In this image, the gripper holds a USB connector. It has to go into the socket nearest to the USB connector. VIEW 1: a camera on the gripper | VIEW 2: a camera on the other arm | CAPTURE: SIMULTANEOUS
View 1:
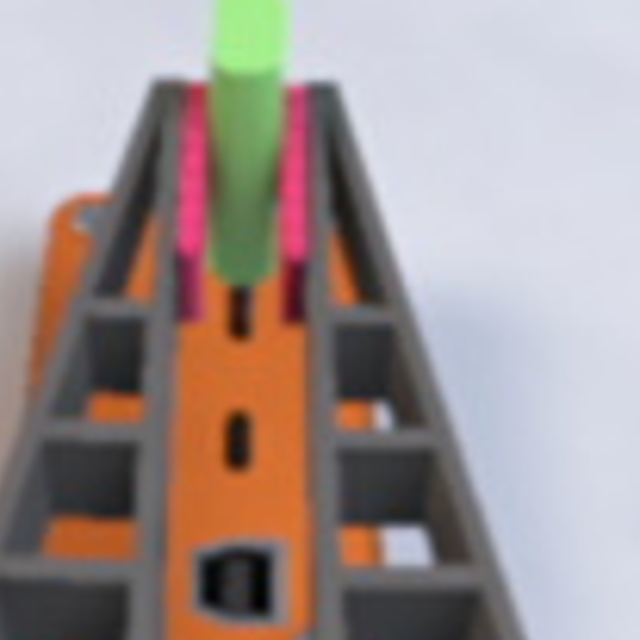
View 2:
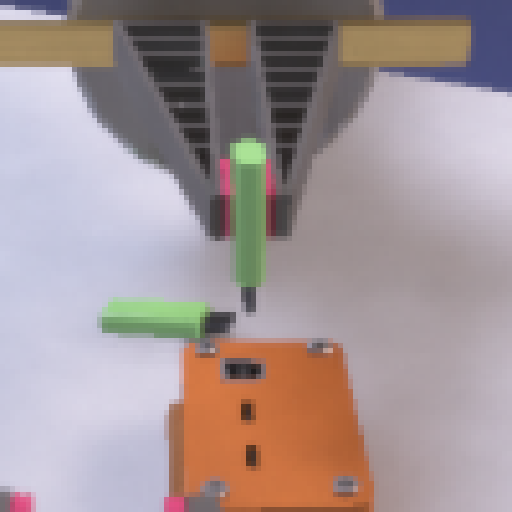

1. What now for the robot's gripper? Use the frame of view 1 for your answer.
It's lined up and straight, so slide it straight in.
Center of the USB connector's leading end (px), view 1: (240, 289)
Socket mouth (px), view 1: (237, 440)
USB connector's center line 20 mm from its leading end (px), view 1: (244, 140)
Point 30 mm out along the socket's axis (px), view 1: (241, 252)
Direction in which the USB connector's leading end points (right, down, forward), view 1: [-0.10, 0.81, 0.58]
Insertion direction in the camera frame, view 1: [-0.09, 0.81, 0.58]
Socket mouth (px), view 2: (247, 411)
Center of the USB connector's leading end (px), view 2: (248, 306)
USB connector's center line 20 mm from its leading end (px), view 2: (249, 215)
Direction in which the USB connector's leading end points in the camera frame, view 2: [-0.02, 0.89, 0.45]
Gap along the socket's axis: 25 mm
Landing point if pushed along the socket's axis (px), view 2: (247, 411)
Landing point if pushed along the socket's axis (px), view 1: (237, 440)

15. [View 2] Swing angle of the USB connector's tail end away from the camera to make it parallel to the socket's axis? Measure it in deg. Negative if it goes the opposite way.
0

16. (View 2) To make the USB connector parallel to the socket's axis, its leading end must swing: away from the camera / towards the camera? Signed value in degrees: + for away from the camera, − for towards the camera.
0
